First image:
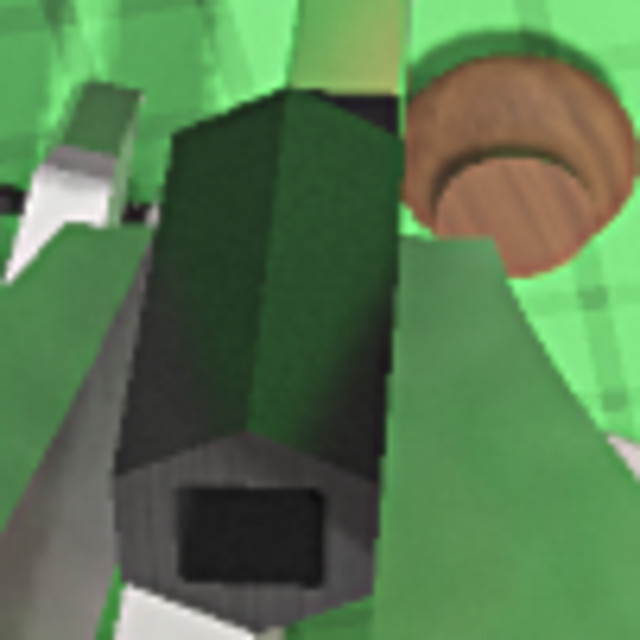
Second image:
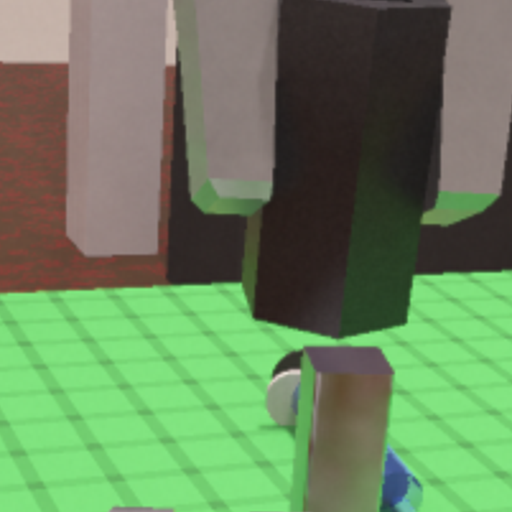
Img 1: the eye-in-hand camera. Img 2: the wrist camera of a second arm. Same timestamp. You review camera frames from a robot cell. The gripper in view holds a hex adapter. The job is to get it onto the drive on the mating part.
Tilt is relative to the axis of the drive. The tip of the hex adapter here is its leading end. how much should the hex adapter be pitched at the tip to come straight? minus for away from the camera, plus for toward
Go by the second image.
+3°
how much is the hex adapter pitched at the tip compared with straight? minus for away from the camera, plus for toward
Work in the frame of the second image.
-3°
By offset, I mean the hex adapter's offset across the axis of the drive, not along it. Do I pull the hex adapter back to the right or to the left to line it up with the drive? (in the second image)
right
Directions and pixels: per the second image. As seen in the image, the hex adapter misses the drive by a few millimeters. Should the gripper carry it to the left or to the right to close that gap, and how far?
To the right, 3.6 mm
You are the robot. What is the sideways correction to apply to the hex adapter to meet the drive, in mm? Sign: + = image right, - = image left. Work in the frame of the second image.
+3.6 mm
